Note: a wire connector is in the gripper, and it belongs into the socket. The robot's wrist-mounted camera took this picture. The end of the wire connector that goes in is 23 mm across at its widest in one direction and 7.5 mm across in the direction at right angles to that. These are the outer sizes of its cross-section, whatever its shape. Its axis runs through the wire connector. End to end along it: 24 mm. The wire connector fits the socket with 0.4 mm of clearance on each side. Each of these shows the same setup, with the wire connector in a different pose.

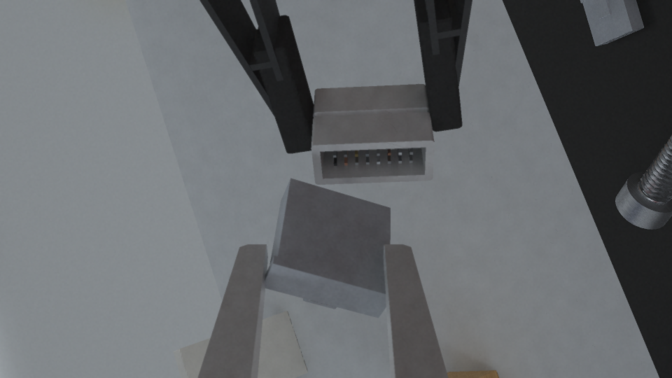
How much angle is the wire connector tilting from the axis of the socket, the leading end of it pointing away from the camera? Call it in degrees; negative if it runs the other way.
-2

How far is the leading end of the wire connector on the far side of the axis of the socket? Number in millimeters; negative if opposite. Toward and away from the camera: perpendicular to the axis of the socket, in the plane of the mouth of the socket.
2.6

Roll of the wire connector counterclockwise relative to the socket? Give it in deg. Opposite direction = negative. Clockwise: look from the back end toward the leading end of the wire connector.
-23

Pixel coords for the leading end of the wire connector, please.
(335, 203)

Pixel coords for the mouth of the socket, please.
(373, 163)

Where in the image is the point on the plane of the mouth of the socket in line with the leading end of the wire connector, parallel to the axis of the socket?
(336, 172)

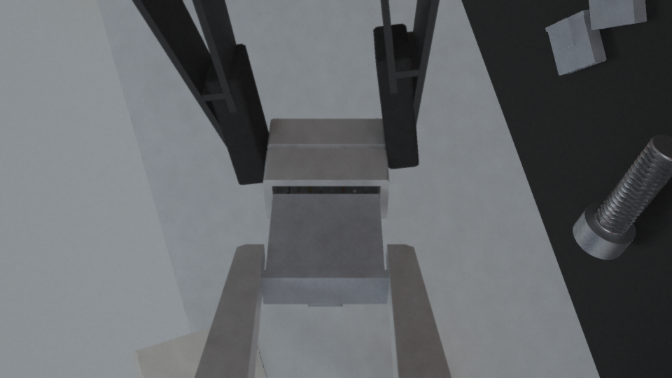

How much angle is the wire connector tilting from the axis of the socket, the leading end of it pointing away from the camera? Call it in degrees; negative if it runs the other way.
0

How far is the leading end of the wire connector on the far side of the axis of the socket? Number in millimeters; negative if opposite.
0.0

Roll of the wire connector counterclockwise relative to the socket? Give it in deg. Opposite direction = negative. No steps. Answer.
0

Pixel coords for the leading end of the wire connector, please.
(326, 205)

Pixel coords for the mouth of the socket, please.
(326, 199)

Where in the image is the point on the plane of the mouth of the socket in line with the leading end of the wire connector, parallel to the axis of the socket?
(326, 199)

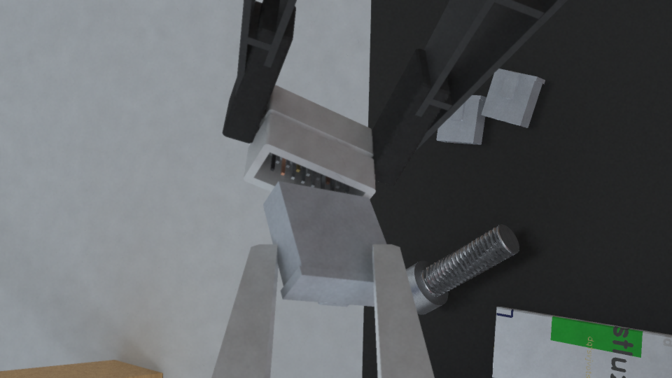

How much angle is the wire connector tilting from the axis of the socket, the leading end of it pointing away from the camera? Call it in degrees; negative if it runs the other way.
-7

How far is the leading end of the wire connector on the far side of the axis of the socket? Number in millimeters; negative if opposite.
0.8

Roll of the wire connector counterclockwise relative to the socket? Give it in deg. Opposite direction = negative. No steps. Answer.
0

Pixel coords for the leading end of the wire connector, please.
(317, 199)

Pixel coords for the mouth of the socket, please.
(310, 185)

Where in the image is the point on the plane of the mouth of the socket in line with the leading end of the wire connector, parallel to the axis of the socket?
(317, 188)

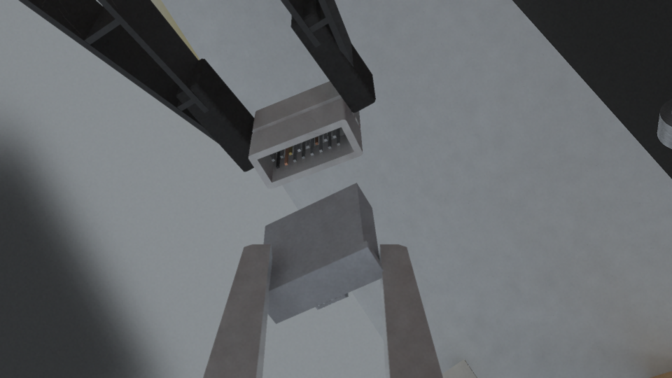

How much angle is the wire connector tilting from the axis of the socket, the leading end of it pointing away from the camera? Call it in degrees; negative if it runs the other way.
6

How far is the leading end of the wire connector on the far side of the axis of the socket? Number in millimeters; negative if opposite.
-2.7

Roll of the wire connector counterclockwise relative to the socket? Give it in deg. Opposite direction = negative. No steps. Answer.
4

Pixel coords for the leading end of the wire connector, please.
(318, 216)

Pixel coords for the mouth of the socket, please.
(305, 155)

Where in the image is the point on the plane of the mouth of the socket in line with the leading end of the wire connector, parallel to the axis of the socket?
(318, 147)

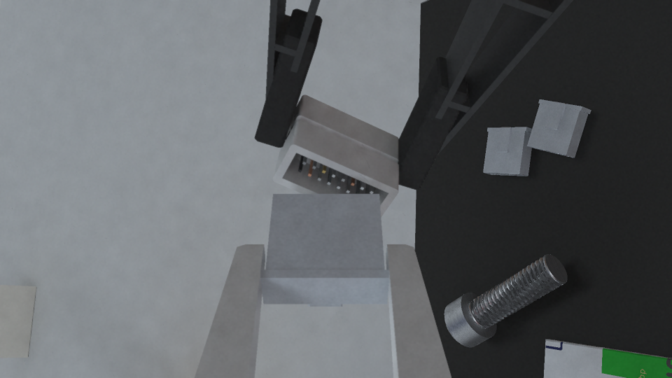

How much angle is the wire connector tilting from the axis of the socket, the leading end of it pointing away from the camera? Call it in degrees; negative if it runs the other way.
-4

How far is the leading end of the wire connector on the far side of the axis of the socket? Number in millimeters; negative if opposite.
-1.4

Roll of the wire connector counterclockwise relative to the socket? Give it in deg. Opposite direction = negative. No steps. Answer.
26

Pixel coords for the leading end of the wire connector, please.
(326, 205)

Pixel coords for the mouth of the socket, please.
(335, 185)

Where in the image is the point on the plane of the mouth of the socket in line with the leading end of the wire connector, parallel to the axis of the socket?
(329, 180)

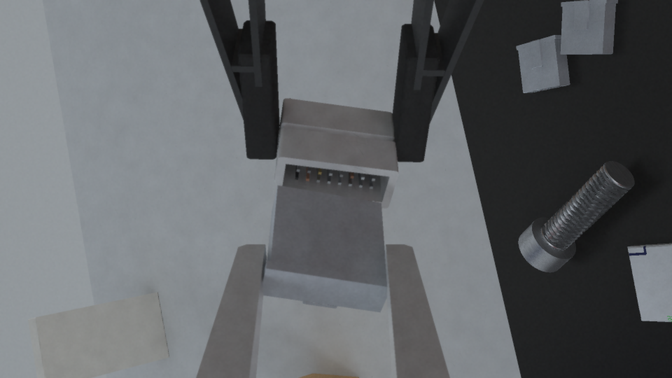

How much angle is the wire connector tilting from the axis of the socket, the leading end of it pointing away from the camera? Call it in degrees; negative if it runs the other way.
1

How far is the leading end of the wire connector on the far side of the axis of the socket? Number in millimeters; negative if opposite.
-0.4

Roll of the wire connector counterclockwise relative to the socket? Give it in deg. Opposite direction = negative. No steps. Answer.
-4

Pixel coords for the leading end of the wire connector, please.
(326, 205)

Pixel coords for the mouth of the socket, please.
(335, 183)

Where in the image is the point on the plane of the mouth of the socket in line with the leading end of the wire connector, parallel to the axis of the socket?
(326, 182)
